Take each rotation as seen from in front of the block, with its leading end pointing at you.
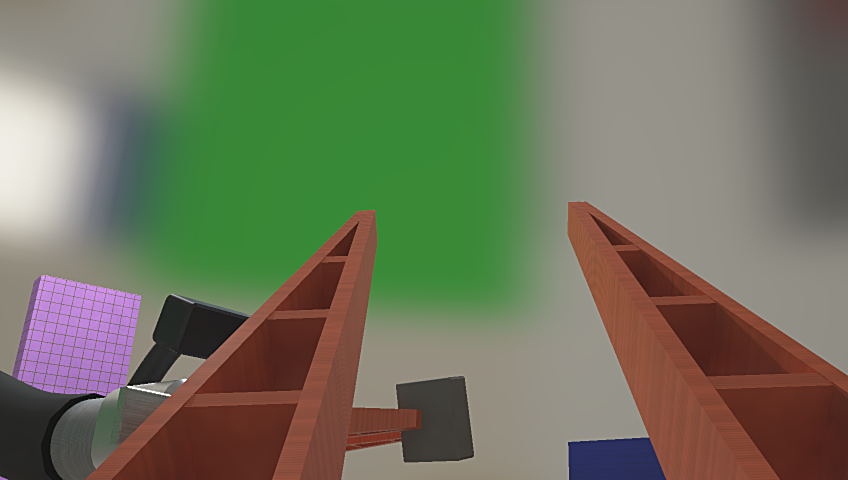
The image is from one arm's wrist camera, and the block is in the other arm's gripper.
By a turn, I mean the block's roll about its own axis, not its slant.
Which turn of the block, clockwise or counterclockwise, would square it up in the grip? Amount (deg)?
14 degrees clockwise

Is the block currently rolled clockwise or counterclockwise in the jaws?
Counterclockwise
